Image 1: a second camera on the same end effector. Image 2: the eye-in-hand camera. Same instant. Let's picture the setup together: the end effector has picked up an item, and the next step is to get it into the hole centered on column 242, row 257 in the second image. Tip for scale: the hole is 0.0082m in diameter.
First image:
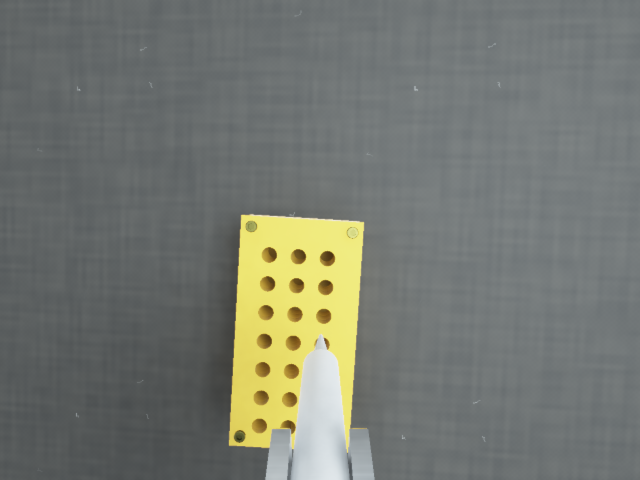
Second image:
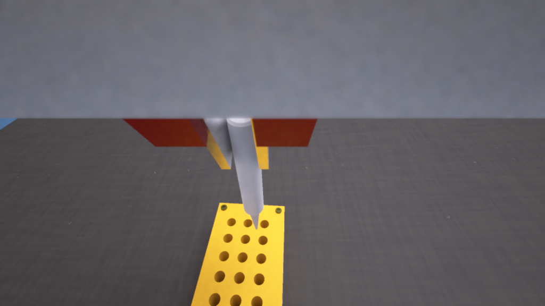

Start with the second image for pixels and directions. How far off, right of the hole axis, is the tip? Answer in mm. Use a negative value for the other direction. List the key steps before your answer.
Tip at x=256, y=228, hole at x=242, y=257
Gap along the axis ≈ 44.0 mm
Pushed straight in, it lands at x=259, y=255
Its miss has a component of 16.9 px right
Scale that way ≈ 1.26 px/mm
Offset = 16.9 / 1.26 = 13.4 mm
Answer: 13.4
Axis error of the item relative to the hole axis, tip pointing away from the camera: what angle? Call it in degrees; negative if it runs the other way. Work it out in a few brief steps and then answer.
If it were straight, the item would be seen about 28° from end-on
It's seen about 25° from end-on
Its tail end leans 28 - 25 = 3° toward the camera, so its tip points away from the camera
Answer: 3
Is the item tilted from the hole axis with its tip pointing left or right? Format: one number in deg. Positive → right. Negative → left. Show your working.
Tip at x=256, y=228
50 mm back along its center line: x=251, y=185
If it were straight, that would be at x=251, y=181
The difference has a component of 1.6 px left
At about 1.97 px/mm, that's 1.6 / 1.97 = 0.8 mm
Its tail end leans asin(0.8 / 50) = 1° that way, so its tip points right
Answer: 1
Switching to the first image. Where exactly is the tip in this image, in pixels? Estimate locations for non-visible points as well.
x=320, y=335
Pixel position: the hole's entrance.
x=294, y=314
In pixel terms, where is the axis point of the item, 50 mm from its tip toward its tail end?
x=320, y=397
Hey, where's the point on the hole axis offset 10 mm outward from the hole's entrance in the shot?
x=293, y=319
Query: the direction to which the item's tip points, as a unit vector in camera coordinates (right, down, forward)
[0.00, -0.09, 1.00]
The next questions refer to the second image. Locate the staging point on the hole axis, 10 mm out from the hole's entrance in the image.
x=241, y=252
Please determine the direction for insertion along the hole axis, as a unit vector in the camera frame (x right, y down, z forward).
[0.00, 0.73, 0.69]
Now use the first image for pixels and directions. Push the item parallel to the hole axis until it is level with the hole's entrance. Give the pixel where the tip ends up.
x=320, y=311
